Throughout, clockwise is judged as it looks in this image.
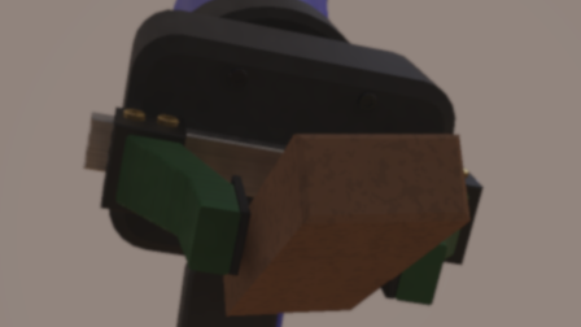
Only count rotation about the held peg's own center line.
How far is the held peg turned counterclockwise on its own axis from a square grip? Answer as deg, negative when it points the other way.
11
